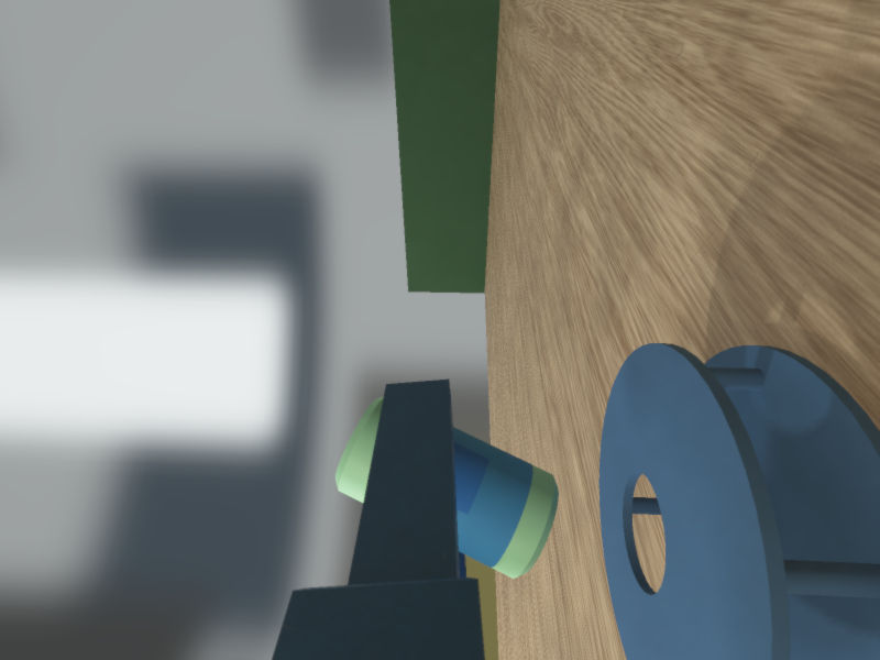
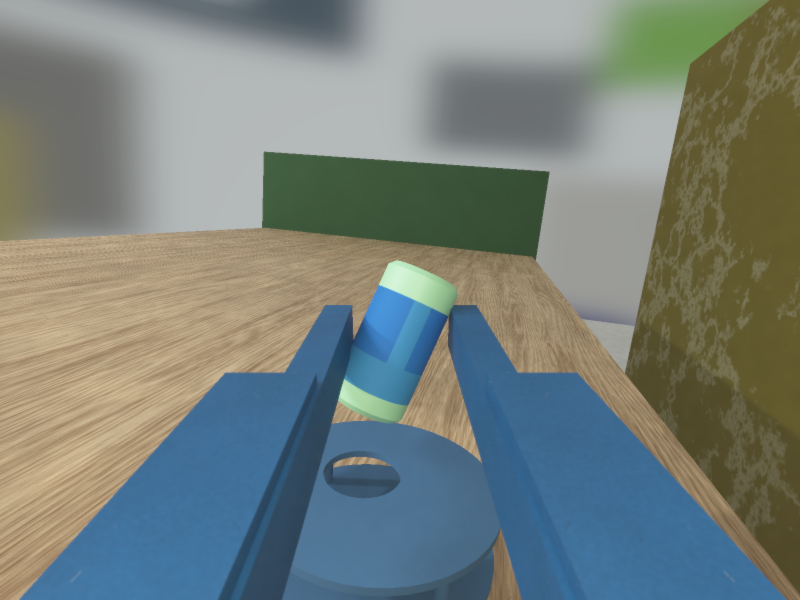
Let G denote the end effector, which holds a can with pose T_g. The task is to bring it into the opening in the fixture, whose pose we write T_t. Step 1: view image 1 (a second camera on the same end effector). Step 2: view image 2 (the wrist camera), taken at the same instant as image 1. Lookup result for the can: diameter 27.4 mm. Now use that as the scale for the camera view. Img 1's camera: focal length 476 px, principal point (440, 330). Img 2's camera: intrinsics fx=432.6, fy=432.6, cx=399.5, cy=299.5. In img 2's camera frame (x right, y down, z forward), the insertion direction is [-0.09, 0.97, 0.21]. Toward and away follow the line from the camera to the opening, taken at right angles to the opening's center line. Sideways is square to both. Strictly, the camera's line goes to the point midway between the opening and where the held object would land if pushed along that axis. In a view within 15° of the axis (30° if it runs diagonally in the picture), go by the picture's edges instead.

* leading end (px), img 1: (538, 527)
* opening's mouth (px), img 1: (641, 530)
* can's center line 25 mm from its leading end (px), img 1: (450, 484)
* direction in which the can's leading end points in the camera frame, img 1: [0.91, 0.41, -0.10]
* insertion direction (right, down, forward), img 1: [1.00, 0.02, -0.05]
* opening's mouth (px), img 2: (362, 472)
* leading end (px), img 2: (365, 407)
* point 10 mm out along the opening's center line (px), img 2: (364, 448)
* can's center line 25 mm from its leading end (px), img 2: (394, 343)
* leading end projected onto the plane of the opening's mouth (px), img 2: (359, 471)
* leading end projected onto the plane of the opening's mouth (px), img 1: (640, 531)
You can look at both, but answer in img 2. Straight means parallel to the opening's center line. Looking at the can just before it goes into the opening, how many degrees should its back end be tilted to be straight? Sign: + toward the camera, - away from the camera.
+12°
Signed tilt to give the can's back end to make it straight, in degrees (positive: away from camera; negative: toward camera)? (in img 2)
-12°
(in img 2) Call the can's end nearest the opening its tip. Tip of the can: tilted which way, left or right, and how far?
20° to the left
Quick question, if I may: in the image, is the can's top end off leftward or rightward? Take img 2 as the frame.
It is off 20° rightward.
